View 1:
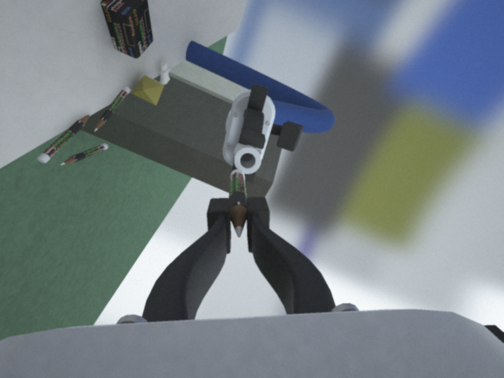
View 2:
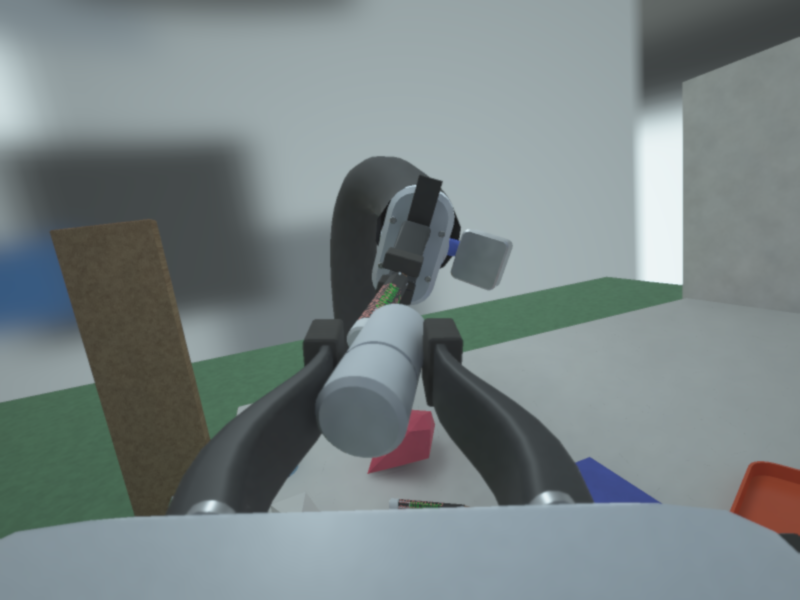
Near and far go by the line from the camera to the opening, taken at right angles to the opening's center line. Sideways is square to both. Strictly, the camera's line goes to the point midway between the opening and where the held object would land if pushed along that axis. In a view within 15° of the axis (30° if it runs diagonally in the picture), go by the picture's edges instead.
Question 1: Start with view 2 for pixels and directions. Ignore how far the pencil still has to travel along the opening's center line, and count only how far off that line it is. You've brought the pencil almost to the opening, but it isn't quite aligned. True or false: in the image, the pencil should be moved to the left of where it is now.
False
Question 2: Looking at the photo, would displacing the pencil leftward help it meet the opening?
No
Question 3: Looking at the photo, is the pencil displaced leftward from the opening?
Yes
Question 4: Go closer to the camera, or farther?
Closer.
